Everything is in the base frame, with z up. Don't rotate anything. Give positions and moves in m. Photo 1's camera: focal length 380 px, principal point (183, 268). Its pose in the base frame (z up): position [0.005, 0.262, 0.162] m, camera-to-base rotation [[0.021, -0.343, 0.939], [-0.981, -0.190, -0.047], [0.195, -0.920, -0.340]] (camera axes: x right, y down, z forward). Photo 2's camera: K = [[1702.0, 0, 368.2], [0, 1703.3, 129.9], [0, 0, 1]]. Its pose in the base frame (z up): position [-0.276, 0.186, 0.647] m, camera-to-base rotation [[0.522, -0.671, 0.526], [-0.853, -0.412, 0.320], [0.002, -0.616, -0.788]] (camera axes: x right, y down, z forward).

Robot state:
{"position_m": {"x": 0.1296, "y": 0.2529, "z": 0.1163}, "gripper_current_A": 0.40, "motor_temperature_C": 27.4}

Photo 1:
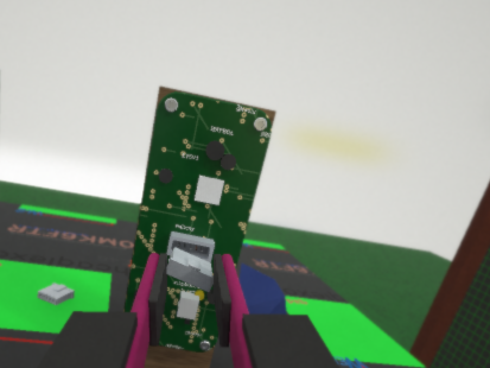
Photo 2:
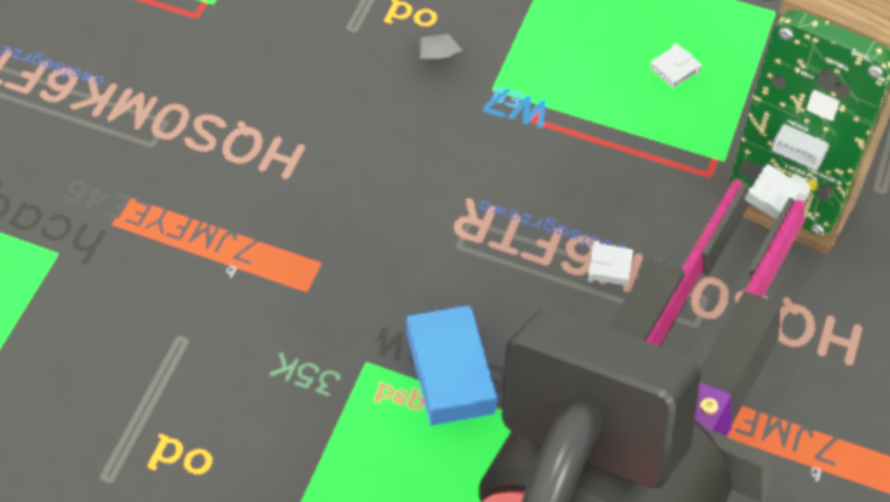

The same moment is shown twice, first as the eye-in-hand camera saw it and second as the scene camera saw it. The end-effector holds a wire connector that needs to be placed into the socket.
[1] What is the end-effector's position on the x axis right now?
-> 0.1296
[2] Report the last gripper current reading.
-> 0.40 A
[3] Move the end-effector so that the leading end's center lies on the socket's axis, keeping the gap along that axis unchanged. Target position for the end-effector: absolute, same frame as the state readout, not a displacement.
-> {"x": 0.1296, "y": 0.2529, "z": 0.1163}
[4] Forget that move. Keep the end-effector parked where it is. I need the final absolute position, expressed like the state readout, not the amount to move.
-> {"x": 0.1296, "y": 0.2529, "z": 0.1163}
